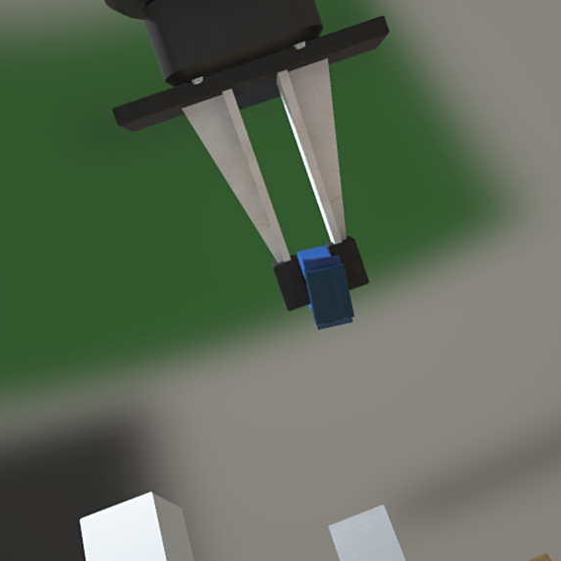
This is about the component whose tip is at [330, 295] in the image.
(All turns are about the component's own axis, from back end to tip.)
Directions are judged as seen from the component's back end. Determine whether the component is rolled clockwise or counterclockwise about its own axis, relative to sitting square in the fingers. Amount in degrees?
Counterclockwise, 7°
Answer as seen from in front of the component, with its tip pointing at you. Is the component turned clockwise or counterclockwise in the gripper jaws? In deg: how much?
Clockwise, 7°
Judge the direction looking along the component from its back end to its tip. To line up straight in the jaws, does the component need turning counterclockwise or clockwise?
Clockwise
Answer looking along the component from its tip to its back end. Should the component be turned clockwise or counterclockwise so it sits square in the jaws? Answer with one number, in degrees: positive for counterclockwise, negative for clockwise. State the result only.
7
